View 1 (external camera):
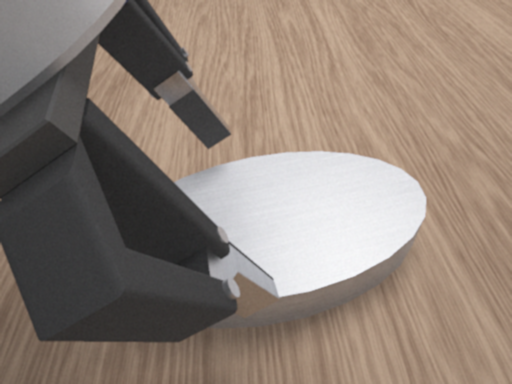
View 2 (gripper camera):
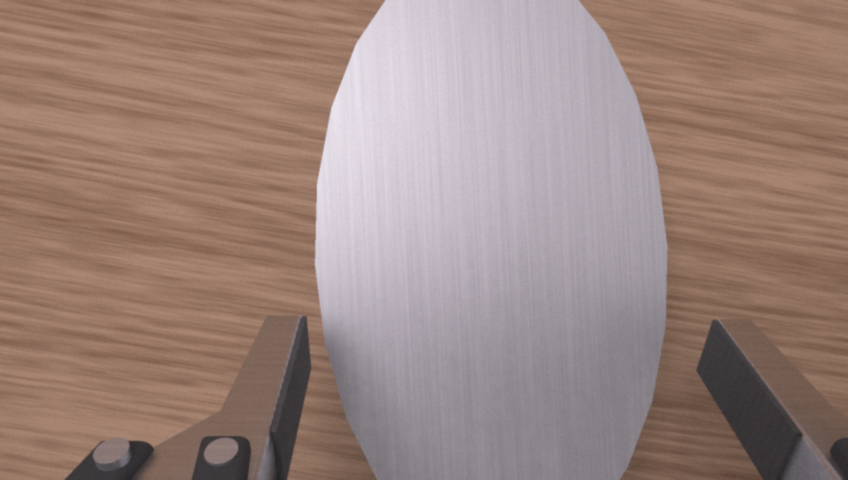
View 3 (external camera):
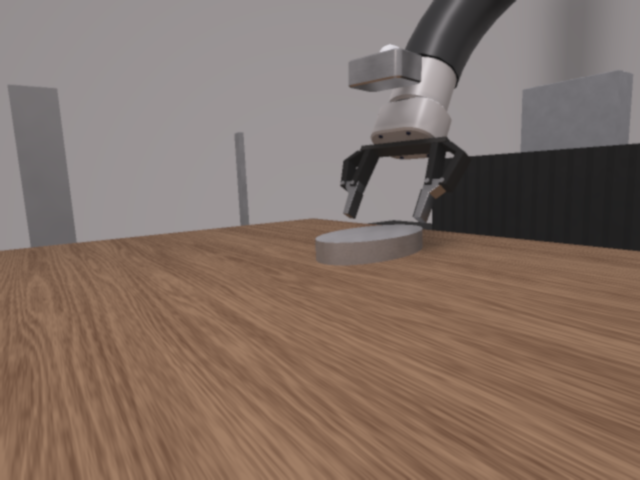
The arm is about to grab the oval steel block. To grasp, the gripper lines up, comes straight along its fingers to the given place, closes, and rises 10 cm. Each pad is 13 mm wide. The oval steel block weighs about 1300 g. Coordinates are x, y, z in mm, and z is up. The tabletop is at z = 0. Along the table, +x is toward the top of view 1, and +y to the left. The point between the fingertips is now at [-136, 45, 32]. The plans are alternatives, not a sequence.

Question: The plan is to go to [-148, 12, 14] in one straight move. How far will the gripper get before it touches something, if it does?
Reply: About 22 mm

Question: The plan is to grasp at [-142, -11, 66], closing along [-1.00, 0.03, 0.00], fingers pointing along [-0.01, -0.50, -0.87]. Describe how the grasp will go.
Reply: The fingers miss it, and close on air.

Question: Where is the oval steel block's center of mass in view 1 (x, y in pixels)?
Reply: [275, 227]
